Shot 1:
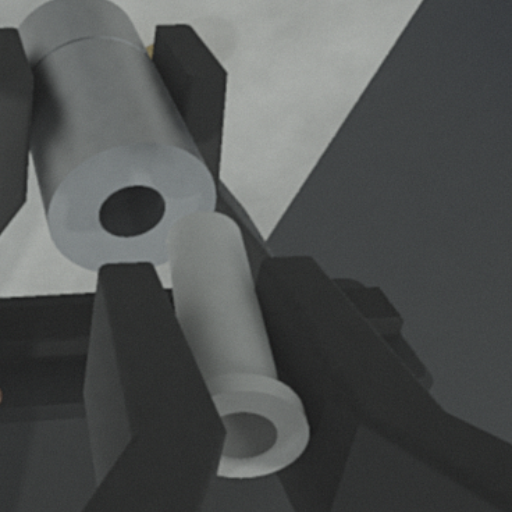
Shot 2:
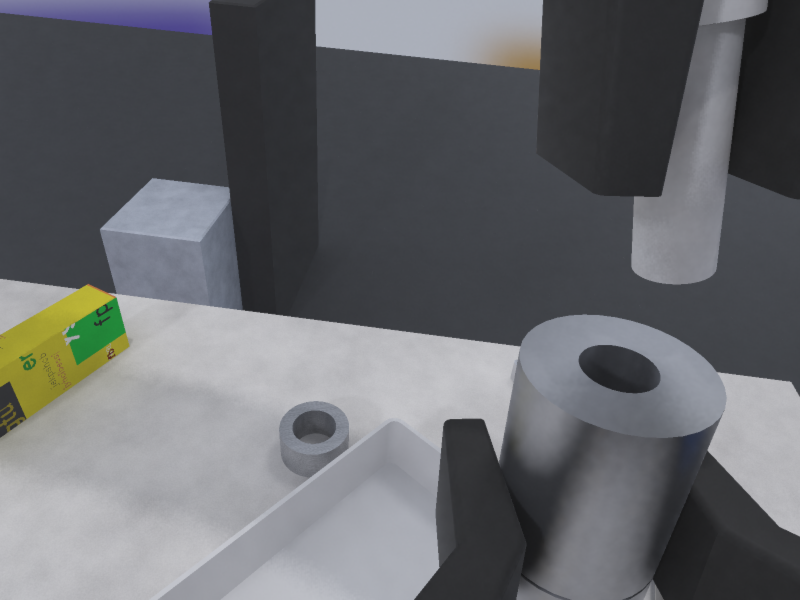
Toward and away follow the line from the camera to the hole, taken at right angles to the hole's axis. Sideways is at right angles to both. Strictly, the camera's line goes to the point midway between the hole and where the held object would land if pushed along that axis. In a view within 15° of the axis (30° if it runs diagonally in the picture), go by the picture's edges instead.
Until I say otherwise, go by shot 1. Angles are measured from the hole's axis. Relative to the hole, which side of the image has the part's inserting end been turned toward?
Right
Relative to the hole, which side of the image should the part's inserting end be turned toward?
Left
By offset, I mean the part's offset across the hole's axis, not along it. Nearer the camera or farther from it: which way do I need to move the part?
Farther from it.
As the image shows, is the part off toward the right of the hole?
Yes
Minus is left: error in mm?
6.9 mm
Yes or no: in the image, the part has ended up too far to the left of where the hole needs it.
No
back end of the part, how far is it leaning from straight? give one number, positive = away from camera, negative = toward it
-7°
